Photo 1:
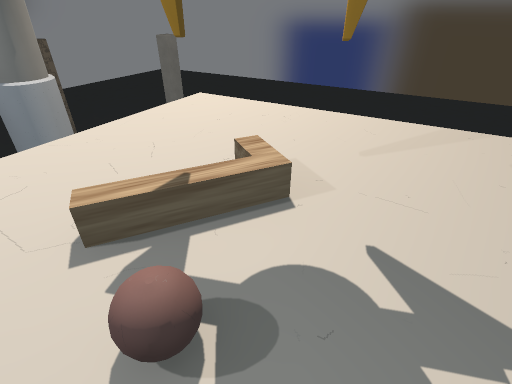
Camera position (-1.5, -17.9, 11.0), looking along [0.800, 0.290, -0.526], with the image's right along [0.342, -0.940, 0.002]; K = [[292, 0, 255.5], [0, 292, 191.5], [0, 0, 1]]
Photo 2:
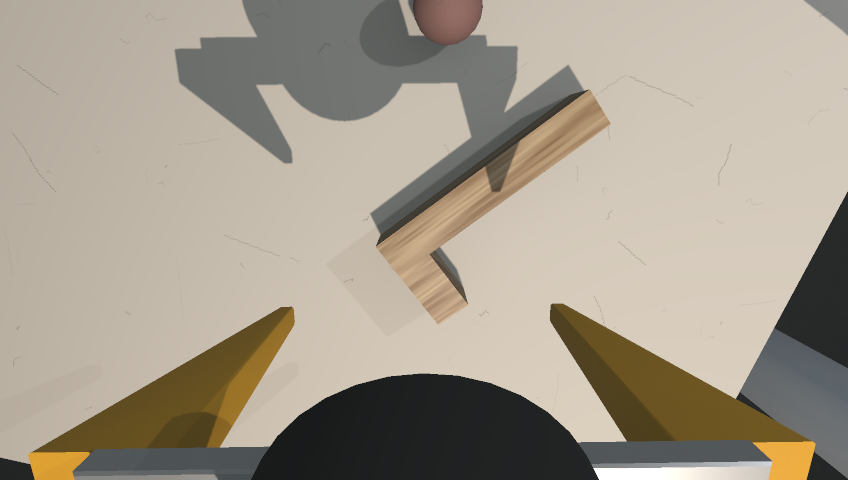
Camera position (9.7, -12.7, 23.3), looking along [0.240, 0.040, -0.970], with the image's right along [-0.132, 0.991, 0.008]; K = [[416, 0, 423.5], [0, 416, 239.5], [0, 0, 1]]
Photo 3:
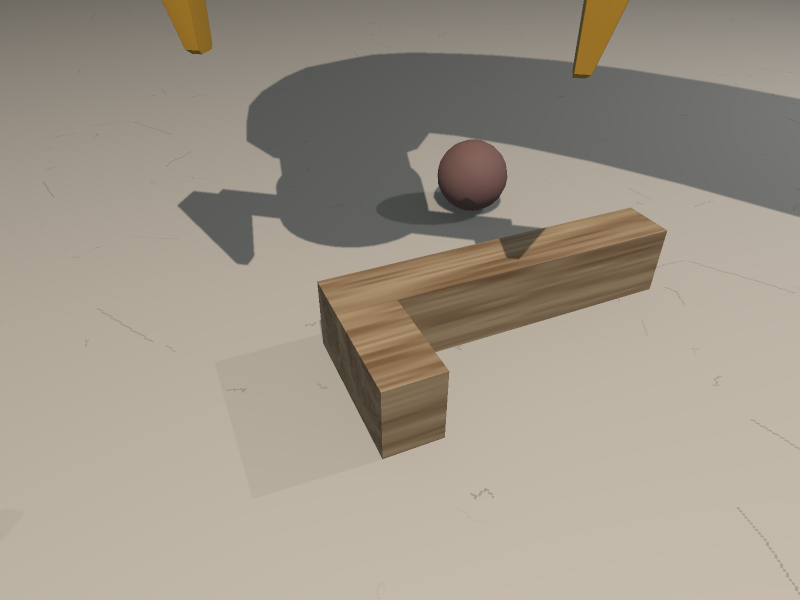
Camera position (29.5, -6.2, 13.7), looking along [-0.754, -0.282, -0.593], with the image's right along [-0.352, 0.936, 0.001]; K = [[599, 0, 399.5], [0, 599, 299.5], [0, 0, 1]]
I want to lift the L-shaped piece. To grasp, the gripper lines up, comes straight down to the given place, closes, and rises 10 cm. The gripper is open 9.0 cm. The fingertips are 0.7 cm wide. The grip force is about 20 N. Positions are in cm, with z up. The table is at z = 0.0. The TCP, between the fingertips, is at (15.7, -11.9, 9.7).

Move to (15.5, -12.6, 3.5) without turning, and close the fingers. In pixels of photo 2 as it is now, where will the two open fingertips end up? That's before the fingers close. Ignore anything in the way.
(317, 256) and (499, 254)

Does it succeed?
No
